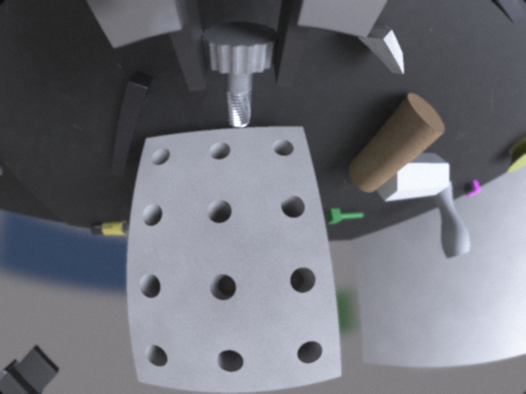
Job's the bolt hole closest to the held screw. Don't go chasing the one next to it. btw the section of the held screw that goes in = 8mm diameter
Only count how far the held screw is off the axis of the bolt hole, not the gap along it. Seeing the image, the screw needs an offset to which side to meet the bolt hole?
The left
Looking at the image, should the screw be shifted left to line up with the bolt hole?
Yes
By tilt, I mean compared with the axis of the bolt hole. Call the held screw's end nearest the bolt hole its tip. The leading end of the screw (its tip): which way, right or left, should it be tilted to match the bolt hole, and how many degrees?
Right, 2°
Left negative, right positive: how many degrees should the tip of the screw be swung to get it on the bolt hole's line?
2°
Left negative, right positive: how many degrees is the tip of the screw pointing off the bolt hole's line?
-2°
